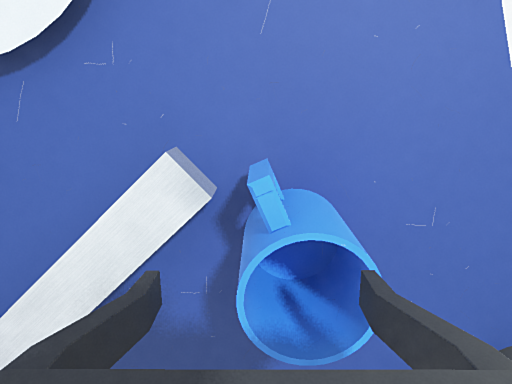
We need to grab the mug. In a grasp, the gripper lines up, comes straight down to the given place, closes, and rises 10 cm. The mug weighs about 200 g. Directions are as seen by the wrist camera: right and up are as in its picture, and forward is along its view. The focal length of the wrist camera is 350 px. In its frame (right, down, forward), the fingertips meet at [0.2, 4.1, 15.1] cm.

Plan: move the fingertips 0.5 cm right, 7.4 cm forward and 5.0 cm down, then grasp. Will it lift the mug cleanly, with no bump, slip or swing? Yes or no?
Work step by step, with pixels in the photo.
Open fingertips: [200, 333] and [333, 333]
Their height above the table: 4.5 cm
Way in: clear.
Between the pads: nothing. They close 0.5 cm to the side of it.
Answer: No
